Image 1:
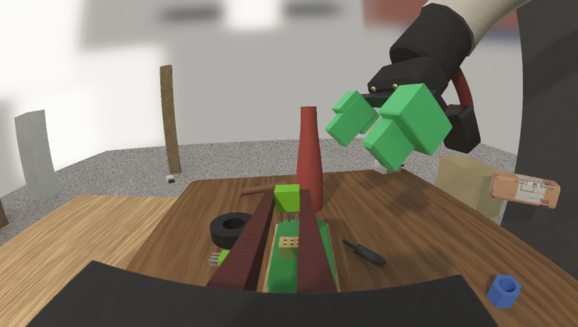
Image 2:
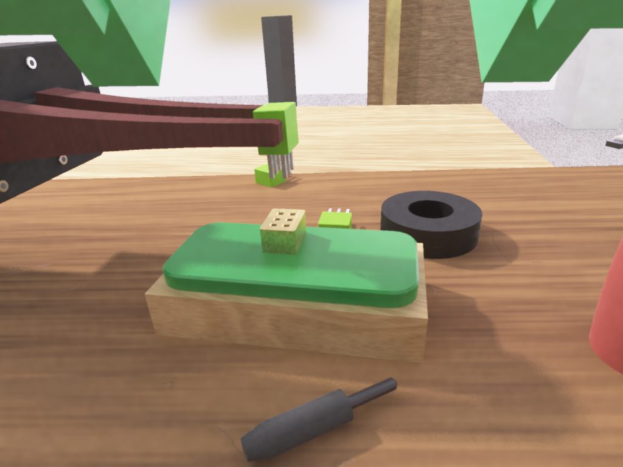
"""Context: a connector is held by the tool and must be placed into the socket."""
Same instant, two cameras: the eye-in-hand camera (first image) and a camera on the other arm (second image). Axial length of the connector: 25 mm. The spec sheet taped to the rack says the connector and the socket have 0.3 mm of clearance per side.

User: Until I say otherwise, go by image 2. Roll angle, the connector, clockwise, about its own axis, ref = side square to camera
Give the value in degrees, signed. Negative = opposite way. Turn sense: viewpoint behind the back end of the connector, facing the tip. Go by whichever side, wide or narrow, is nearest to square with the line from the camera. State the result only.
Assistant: +17
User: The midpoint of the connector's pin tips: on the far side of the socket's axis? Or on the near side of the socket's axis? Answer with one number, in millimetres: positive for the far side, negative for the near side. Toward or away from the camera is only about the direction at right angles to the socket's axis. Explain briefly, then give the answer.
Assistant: Image 2: tip at (282, 173), socket at (283, 219)
Image 1: tip at (289, 219), socket at (292, 241)
Let g be the gap along the axis, d the offset away from image 2's camera, and s the offset to the right in image 2
s ≈ 1.0 mm
In image 2 it looks 17.3 mm out along the axis: 0.9 g + 0.43 d = 17.3
In image 1 it looks -1.4 mm across the axis (right is positive): -0.97 d - 0.23 s = -1.4
Solving: g = 18.6 mm, d = 1.2 mm
Final answer: +1.2
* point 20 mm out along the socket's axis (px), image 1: (291, 218)
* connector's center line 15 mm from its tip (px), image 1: (288, 200)
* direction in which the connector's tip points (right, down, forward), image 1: [0.06, 0.95, 0.30]
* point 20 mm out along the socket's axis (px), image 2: (279, 171)
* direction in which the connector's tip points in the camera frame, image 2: [0.07, 0.90, 0.44]
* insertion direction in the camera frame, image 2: [0.04, 0.88, 0.47]
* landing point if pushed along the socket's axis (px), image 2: (285, 217)
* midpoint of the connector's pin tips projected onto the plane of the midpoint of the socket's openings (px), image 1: (290, 241)
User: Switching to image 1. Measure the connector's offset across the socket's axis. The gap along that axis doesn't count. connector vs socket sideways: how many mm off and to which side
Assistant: 1.4 mm, left
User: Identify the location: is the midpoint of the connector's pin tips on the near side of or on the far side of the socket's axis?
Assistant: far side
